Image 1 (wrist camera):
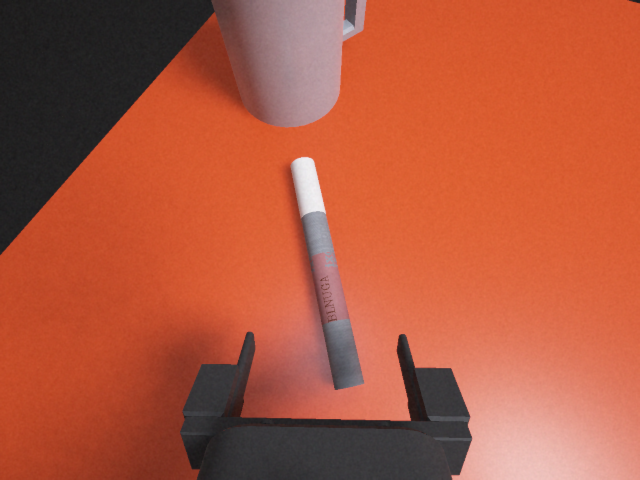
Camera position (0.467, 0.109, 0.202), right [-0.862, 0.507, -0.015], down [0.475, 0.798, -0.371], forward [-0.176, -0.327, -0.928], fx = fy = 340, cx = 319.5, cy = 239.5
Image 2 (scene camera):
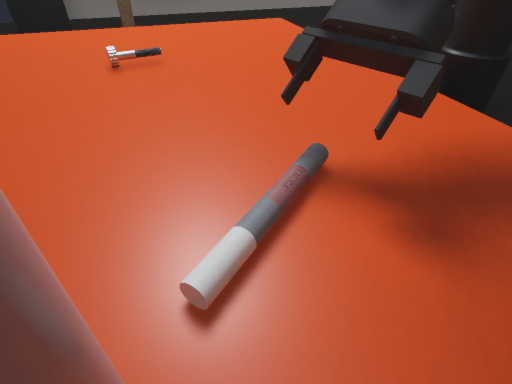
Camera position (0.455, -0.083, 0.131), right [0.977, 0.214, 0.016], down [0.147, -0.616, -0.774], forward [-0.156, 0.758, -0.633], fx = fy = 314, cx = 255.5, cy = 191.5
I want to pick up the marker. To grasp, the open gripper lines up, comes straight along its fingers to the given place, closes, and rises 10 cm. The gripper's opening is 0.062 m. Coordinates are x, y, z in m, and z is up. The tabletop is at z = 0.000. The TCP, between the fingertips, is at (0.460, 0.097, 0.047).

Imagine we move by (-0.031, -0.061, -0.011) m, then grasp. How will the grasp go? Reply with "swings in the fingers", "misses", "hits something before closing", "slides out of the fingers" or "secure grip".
misses

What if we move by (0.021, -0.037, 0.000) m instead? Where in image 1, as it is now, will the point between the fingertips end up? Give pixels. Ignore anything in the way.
(245, 294)

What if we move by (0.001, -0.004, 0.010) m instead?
(319, 330)

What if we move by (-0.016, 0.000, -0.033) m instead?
(351, 331)
